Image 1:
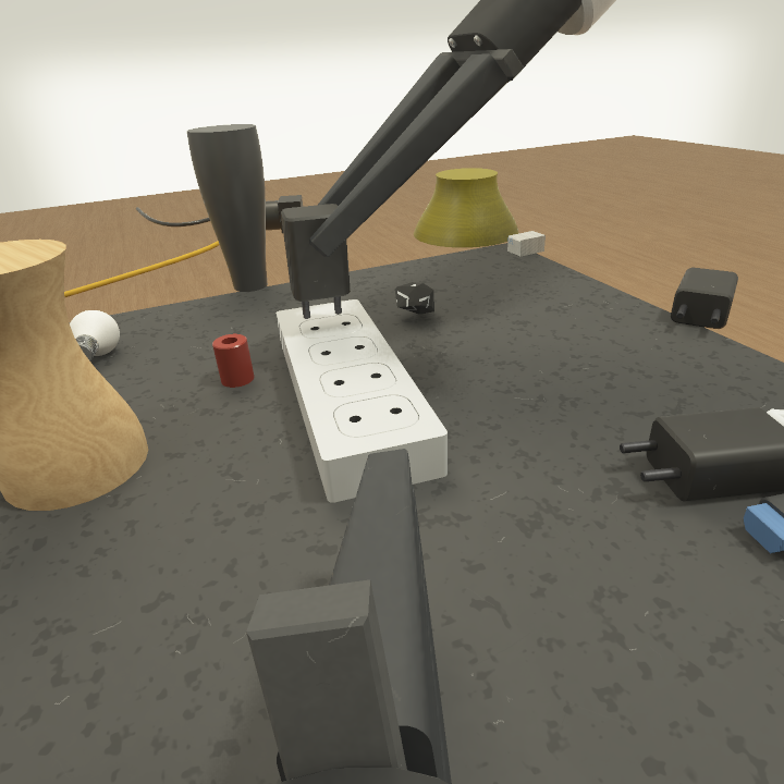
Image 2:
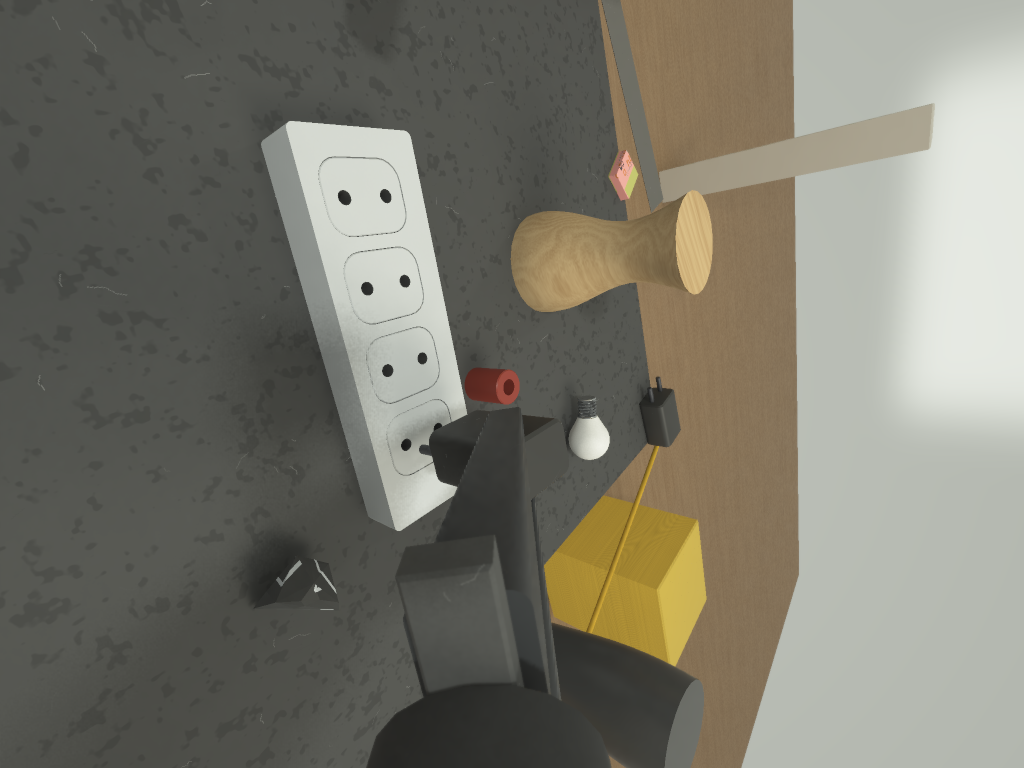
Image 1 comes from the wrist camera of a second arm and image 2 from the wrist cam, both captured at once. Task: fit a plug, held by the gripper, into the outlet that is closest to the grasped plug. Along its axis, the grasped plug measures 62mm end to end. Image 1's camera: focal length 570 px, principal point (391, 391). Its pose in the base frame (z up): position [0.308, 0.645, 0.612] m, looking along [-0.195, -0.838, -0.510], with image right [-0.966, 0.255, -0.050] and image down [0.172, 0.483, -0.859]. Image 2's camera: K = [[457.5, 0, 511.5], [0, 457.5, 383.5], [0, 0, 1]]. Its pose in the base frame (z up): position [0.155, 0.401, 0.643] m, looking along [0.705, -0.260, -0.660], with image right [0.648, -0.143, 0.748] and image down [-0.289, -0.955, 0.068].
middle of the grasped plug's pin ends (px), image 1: (322, 315)
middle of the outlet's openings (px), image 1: (330, 325)
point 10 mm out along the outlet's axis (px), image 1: (328, 310)
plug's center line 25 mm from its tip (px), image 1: (318, 275)
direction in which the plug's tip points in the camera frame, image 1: [0.03, 0.84, 0.54]
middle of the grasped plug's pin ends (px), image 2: (438, 440)
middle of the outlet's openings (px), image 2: (422, 436)
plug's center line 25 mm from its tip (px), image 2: (475, 447)
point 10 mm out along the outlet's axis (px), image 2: (436, 439)
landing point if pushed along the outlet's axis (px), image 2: (429, 438)
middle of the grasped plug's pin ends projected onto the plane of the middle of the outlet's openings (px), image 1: (324, 325)
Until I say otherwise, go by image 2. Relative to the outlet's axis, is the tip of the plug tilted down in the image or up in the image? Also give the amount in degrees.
1 degree down
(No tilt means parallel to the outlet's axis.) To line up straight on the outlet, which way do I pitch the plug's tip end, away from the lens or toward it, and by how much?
Toward the lens, 2°
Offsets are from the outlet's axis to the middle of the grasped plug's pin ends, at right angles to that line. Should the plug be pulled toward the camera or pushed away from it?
pulled
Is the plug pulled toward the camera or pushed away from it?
pushed
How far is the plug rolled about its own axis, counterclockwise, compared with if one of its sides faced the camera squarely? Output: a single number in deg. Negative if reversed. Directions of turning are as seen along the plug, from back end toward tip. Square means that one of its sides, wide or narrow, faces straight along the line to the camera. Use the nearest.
32
